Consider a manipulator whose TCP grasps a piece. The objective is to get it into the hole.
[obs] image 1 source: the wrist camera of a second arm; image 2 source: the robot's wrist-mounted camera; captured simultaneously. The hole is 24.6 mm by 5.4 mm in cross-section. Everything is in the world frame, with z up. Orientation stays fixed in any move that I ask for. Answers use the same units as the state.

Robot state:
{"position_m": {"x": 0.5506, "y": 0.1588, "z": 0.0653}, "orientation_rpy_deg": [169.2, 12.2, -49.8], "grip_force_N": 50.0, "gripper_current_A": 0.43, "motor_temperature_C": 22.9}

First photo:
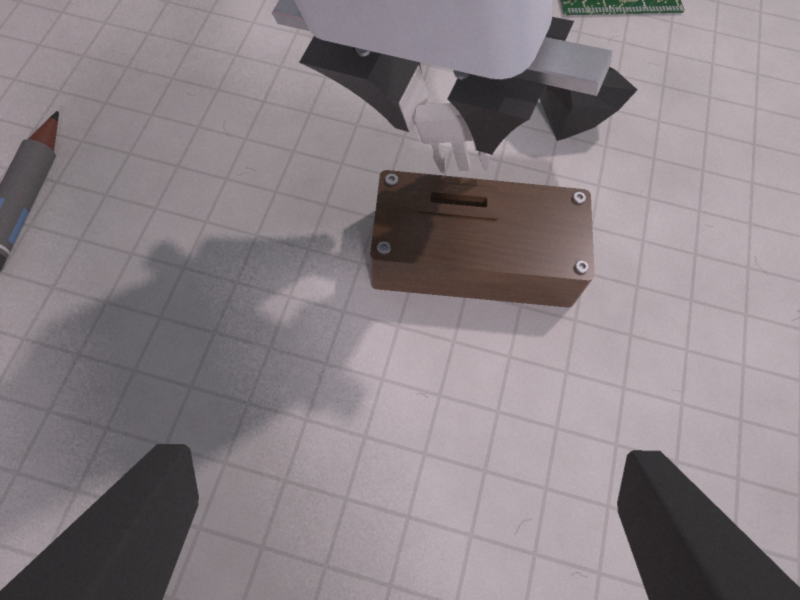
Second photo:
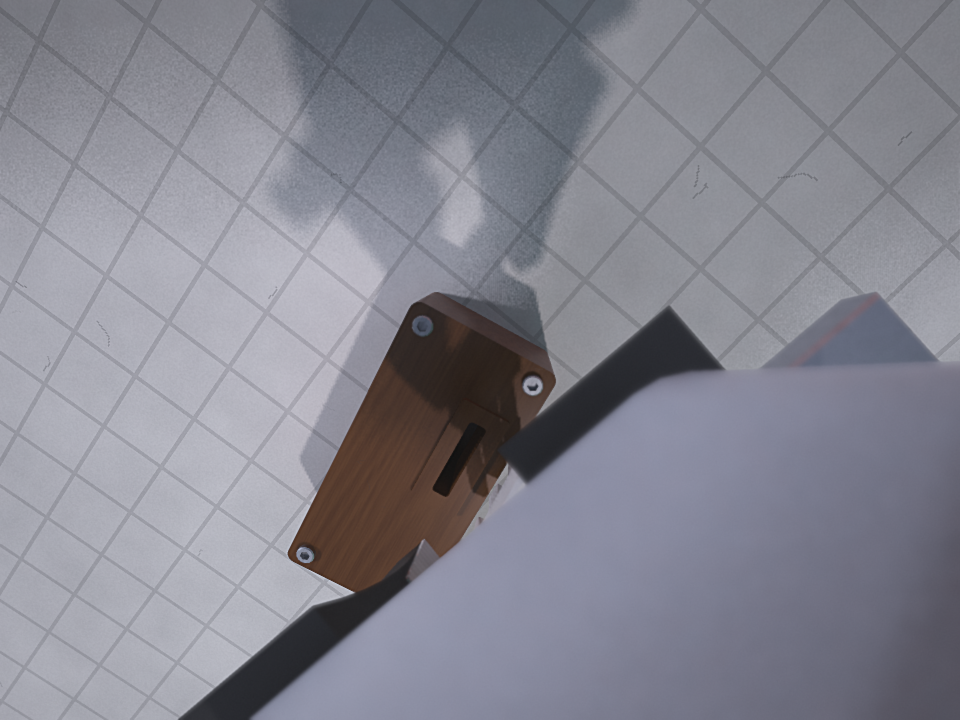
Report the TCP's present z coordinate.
0.0653 m

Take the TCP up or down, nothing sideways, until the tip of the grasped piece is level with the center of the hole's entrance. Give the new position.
{"x": 0.5506, "y": 0.1588, "z": 0.0615}

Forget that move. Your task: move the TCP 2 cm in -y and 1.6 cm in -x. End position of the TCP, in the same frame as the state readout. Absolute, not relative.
{"x": 0.5346, "y": 0.1388, "z": 0.0653}
